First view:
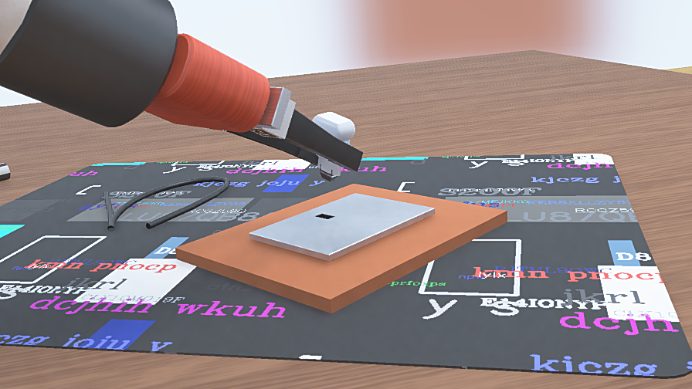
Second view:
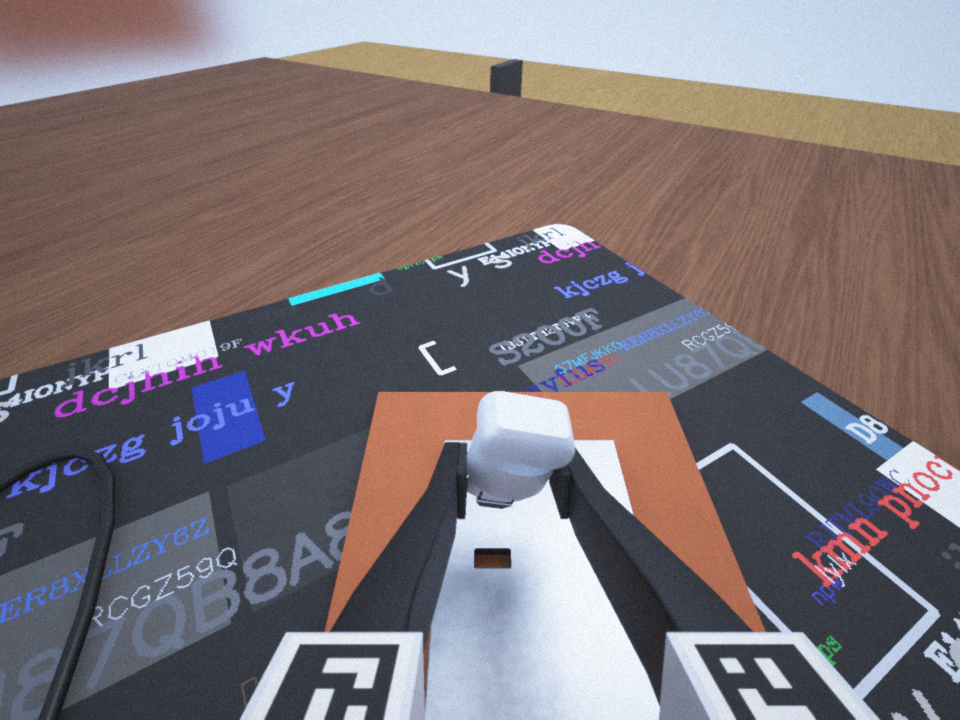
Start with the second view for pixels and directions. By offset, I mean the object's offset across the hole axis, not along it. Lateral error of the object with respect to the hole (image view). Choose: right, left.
Left
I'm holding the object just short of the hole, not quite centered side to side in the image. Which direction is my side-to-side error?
Leftward.
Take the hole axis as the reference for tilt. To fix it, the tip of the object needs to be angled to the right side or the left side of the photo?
It needs to be angled to the right side.
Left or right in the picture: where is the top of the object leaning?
Right
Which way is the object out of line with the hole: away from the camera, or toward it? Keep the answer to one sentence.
It is out of line away from the camera.
